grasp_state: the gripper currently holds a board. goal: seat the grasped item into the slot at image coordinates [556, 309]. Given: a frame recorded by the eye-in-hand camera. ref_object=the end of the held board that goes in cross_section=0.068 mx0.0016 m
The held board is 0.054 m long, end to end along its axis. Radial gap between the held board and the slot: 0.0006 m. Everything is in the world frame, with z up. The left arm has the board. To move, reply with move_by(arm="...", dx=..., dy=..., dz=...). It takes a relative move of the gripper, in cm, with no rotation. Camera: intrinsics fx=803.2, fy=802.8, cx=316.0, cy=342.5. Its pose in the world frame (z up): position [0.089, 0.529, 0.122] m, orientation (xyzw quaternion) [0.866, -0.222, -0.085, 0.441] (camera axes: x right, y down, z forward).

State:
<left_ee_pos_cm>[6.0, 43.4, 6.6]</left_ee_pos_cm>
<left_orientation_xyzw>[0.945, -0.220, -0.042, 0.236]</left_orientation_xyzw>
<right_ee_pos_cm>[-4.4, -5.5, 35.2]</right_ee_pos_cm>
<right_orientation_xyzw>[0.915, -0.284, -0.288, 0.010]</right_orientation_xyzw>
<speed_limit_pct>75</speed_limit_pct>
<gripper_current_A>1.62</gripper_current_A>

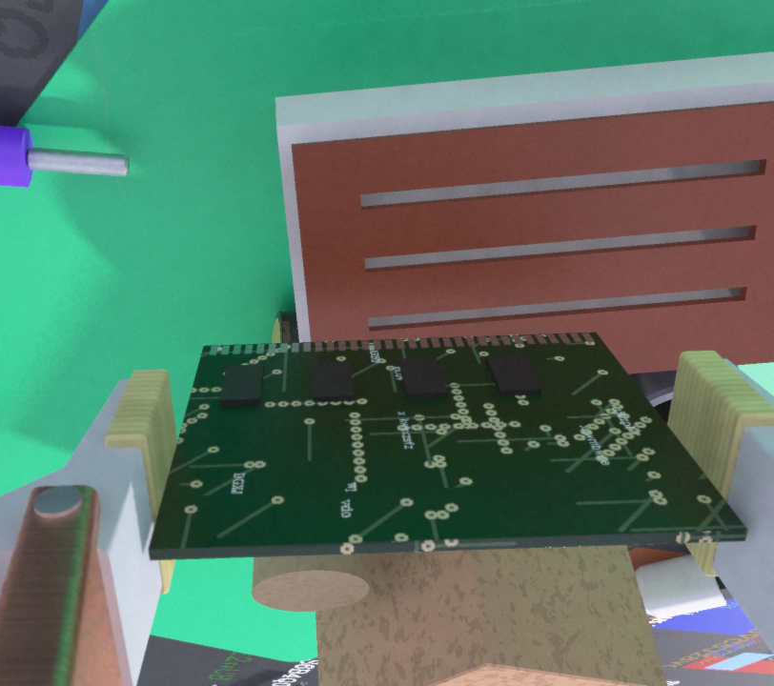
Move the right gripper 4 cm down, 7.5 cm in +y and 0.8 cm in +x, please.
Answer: move_by(arm="right", dx=0.8, dy=7.5, dz=-4.0)
